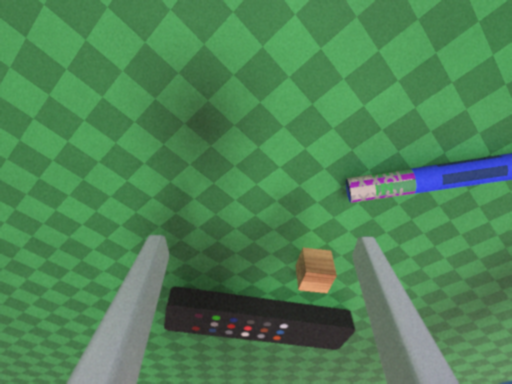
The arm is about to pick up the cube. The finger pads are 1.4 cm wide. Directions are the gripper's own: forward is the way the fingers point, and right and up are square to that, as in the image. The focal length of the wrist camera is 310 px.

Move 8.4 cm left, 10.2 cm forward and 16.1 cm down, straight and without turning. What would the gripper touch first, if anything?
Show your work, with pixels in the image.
Path of the gripper's tip: (261, 245) to (169, 274)
Height above the table: 8.8 cm to -1.4 cm
After 18.1 cm, a finger hits the table at (213, 269).
Answer: The table

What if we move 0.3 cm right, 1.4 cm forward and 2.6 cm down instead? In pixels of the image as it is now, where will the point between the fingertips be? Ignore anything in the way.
(266, 260)

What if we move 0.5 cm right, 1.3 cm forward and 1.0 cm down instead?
(271, 237)

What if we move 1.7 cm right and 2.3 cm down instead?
(301, 282)

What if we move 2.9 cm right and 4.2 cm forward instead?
(322, 177)

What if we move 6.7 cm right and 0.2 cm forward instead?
(441, 242)

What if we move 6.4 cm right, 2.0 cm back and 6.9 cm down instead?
(396, 379)
